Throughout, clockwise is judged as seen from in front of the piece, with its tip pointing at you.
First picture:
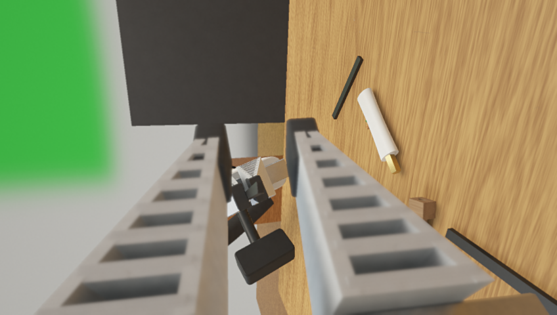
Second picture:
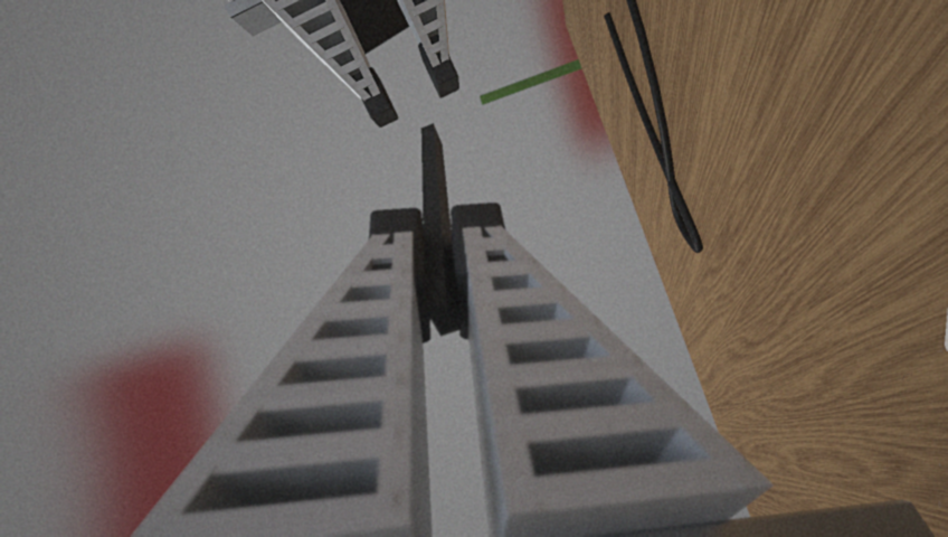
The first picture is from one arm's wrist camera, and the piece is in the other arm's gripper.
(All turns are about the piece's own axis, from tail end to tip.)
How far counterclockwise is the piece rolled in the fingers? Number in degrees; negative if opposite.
-18.9
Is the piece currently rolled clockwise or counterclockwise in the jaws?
clockwise
